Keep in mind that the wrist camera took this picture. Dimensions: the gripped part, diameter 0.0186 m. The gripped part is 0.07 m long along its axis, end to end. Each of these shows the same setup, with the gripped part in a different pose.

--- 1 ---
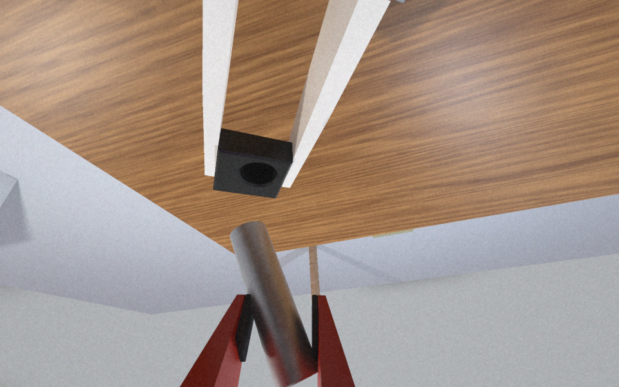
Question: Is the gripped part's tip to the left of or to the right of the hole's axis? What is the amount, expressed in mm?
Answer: Left, 4 mm

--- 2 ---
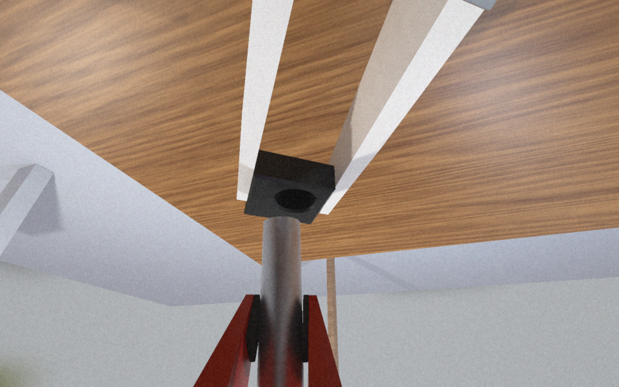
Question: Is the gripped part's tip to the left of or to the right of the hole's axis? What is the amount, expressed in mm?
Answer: Left, 6 mm

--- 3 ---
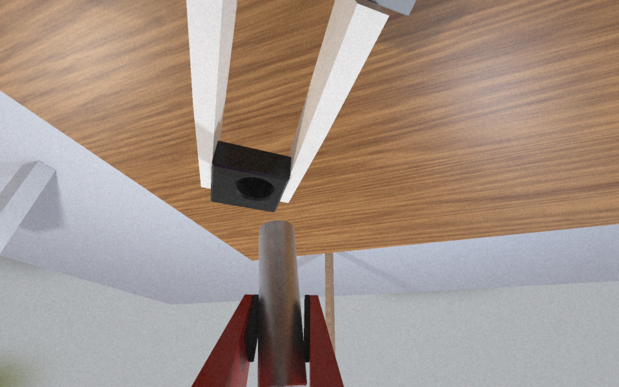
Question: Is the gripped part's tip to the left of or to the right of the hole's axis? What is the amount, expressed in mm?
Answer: Right, 15 mm

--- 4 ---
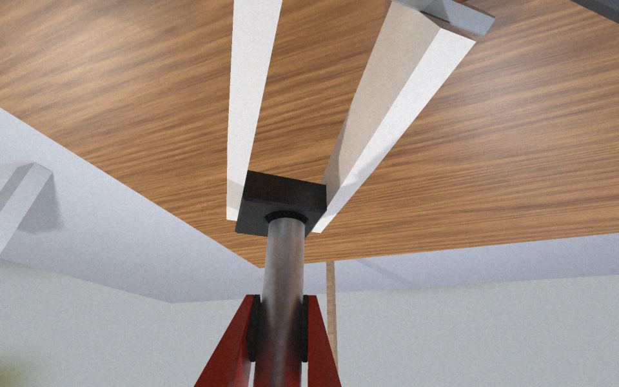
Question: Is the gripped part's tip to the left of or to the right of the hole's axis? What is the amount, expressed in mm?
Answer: Right, 1 mm

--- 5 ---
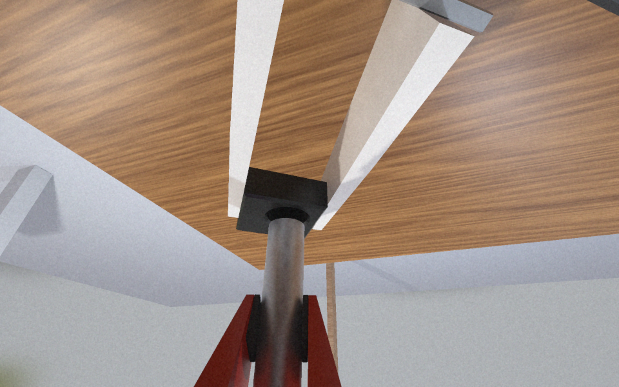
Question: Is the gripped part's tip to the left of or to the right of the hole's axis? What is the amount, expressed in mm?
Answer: 0 mm
